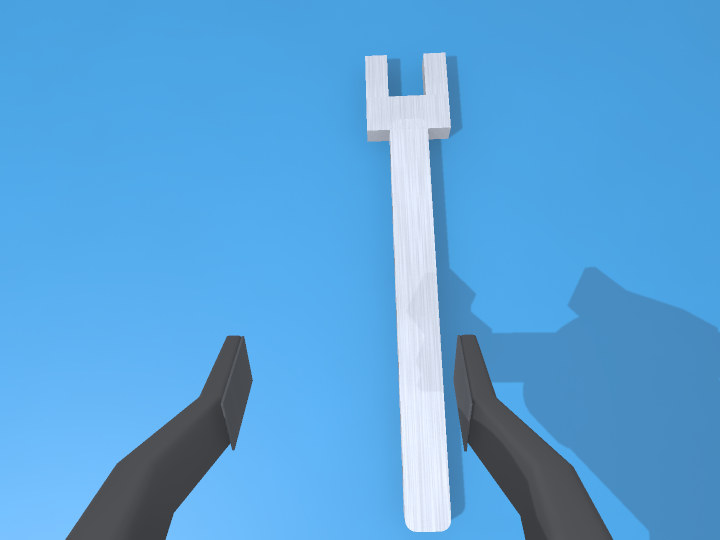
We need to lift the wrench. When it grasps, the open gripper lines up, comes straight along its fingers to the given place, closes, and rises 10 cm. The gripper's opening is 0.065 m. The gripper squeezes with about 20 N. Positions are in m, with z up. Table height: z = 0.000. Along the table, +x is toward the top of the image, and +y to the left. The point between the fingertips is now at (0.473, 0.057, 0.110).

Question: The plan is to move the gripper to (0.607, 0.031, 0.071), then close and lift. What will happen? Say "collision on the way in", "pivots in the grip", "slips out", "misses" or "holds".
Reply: misses
